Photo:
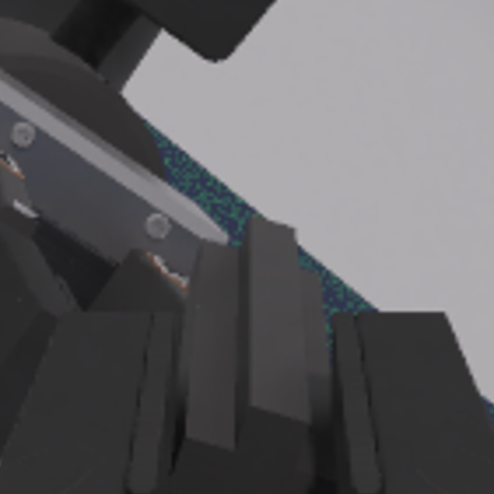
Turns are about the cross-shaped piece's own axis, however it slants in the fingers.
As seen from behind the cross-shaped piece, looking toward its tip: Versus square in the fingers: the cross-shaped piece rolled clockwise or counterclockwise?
Clockwise
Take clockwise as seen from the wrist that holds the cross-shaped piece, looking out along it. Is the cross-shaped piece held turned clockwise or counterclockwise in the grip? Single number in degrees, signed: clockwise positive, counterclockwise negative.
18.0
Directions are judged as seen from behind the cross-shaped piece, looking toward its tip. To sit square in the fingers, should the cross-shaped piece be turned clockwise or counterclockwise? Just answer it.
Counterclockwise
